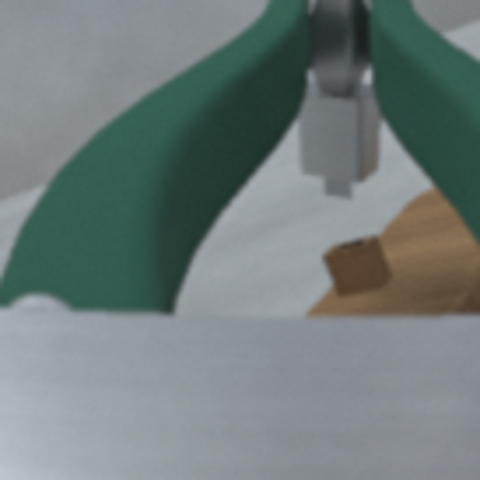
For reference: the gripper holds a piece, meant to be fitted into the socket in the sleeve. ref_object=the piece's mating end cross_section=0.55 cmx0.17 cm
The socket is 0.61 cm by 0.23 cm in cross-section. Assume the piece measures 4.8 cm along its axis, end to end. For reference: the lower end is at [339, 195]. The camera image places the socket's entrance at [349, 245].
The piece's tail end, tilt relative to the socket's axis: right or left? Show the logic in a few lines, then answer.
Lower end at [339, 195]
30 mm back along its center line: [339, 32]
If it were straight, that would be at [277, 39]
The difference has a component of 59.4 px right
At about 5.79 px/mm, that's 59.4 / 5.79 = 10.3 mm
Its tail end leans asin(10.3 / 30) = 20° that way, so its lower end points left
So: Right
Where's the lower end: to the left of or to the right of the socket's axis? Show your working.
Lower end at [339, 195], socket at [349, 245]
Gap along the axis ≈ 9.3 mm
Pushed straight in, it lands at [358, 242]
Its miss has a component of 10.1 px right
Scale that way ≈ 5.54 px/mm
Offset = 10.1 / 5.54 = 1.8 mm
So: Right
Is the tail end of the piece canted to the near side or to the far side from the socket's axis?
Near side
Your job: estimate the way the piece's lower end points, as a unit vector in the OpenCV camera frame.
[0.00, 0.97, 0.25]
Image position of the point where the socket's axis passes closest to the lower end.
[330, 198]
